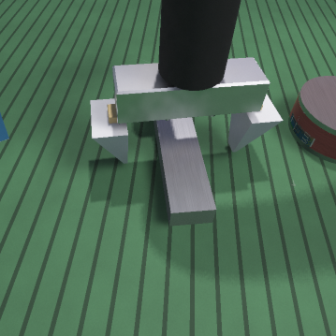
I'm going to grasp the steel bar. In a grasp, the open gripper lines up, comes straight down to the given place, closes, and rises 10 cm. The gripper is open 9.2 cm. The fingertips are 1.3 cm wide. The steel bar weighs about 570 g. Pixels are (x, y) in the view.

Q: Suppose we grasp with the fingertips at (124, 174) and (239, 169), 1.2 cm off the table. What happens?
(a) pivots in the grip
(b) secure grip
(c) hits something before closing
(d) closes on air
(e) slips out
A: b
